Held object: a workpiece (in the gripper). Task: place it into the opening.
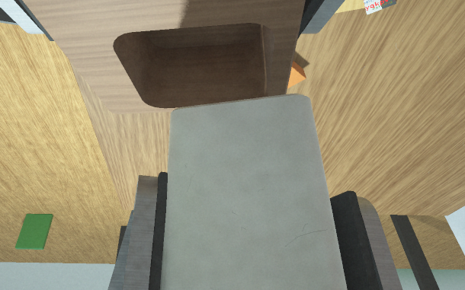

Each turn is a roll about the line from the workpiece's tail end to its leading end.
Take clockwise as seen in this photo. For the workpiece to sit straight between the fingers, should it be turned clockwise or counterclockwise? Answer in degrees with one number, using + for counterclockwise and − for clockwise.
-29.9

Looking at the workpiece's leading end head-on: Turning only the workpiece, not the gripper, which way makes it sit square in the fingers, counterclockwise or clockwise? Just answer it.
counterclockwise

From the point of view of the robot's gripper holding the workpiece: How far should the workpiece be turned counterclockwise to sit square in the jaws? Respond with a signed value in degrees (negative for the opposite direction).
-29.9
